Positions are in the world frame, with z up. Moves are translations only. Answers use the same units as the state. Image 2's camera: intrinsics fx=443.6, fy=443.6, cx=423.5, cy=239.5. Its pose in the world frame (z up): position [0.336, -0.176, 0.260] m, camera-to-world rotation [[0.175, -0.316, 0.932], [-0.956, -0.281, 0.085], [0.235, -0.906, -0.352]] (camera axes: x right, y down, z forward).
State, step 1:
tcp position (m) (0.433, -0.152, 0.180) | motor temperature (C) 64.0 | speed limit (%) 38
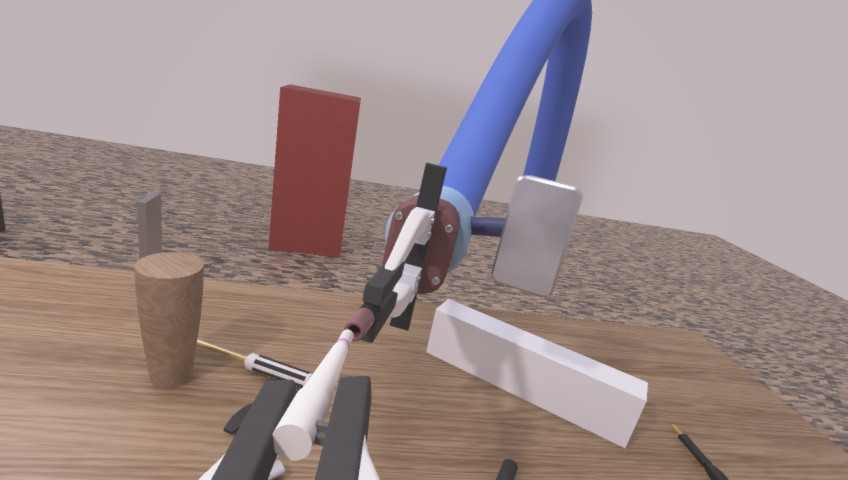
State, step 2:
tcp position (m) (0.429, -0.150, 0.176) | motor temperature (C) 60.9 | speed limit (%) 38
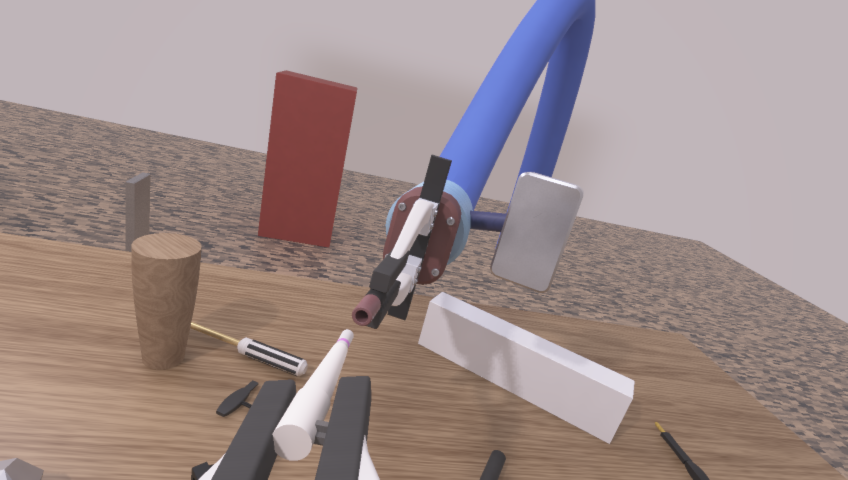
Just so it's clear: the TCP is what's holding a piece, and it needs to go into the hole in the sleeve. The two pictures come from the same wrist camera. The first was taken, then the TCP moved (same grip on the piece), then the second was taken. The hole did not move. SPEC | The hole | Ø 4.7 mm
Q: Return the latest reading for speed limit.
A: 38%

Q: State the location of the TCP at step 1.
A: (0.433, -0.152, 0.180)
